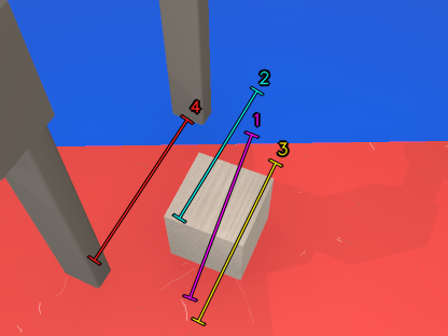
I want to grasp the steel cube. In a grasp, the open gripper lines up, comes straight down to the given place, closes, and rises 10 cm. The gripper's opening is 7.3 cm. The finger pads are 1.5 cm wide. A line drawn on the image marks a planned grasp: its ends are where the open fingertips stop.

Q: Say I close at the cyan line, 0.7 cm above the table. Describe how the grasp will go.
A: A finger hits the steel cube on the way in.
